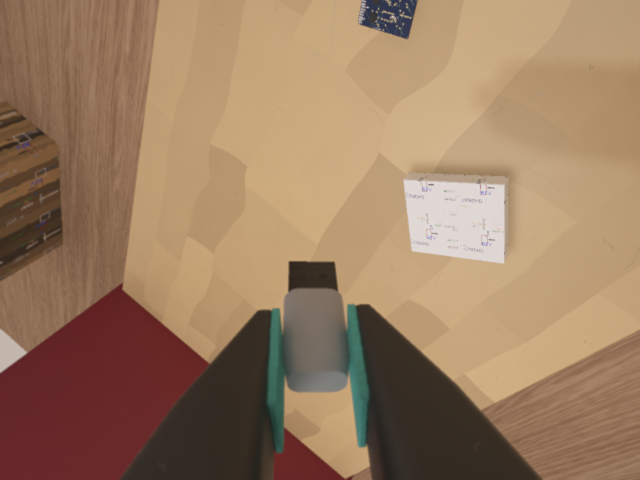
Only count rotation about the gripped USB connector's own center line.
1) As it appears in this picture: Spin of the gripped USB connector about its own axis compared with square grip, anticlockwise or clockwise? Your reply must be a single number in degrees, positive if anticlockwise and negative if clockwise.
-5
